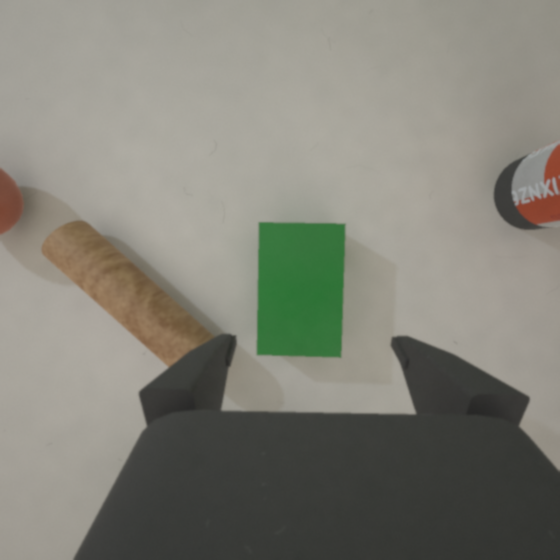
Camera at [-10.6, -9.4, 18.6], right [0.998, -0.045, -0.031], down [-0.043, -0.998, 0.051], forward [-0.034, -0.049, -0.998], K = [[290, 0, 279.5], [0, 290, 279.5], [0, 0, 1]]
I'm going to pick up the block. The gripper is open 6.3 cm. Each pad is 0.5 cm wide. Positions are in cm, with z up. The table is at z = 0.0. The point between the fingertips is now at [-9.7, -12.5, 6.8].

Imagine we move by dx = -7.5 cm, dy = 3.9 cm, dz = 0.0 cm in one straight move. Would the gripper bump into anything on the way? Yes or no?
No

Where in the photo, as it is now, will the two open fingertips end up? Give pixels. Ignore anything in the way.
[53, 253] and [203, 253]

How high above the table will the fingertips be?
6.8 cm
